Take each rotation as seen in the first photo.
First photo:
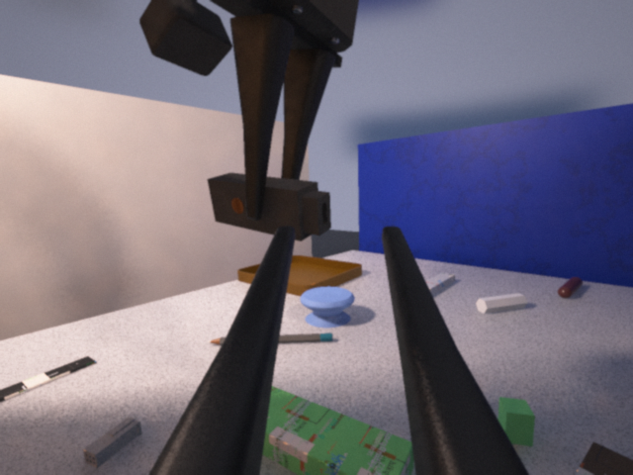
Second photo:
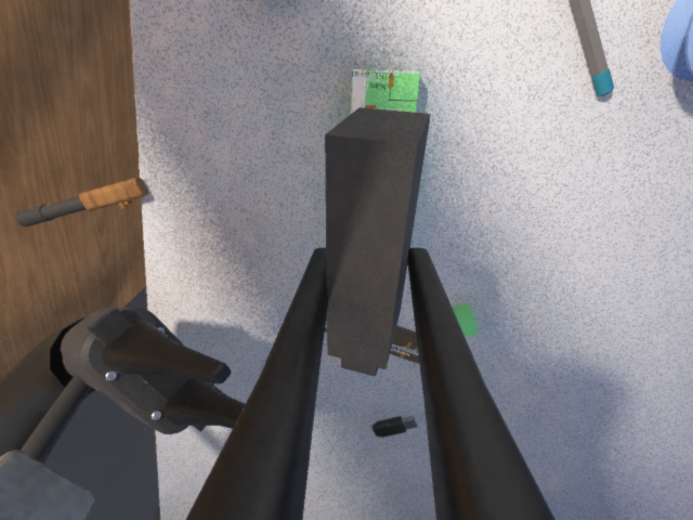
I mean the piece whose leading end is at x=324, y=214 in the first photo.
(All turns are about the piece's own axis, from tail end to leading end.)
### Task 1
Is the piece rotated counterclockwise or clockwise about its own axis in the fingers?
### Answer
Counterclockwise
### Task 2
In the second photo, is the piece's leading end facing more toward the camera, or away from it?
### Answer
Away
